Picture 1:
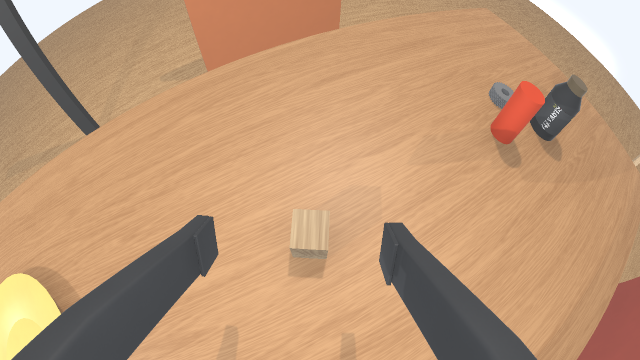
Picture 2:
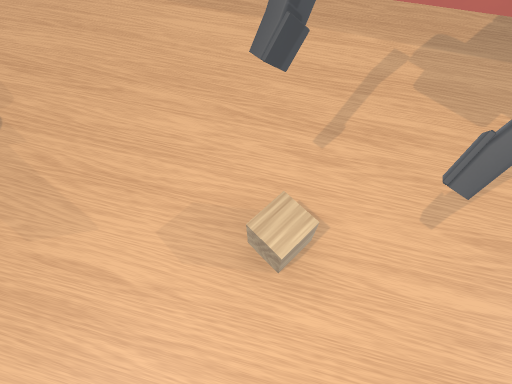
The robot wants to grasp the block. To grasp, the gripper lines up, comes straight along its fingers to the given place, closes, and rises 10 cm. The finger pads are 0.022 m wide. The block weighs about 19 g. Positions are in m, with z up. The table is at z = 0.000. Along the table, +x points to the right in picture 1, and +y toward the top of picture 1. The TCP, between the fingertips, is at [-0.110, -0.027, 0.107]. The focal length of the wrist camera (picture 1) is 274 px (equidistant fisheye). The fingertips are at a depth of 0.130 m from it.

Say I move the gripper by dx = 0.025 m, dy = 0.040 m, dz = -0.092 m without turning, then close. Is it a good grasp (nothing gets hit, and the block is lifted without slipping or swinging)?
Yes
